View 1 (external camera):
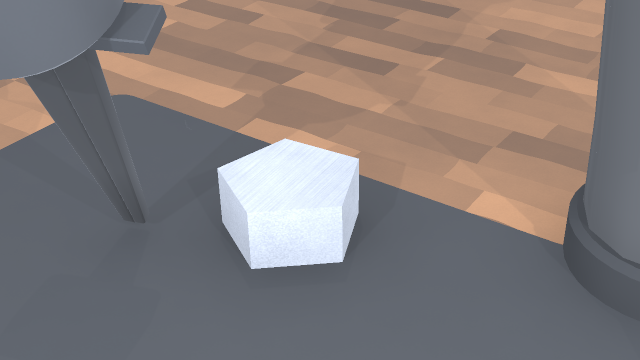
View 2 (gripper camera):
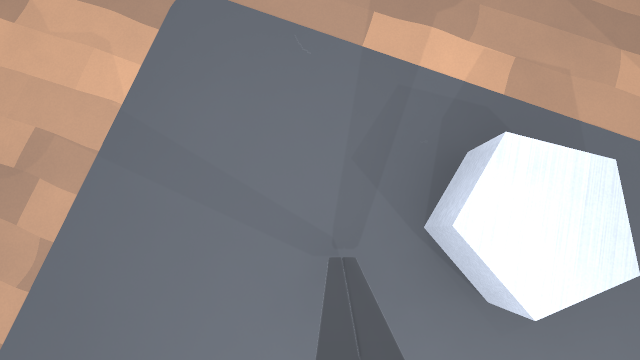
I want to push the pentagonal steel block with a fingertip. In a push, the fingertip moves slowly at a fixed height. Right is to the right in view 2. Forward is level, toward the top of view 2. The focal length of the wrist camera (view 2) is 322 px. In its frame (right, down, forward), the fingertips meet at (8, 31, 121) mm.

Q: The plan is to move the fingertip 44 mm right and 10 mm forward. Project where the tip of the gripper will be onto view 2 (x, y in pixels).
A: (457, 234)

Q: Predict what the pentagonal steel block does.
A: It slides along with almost no turn.
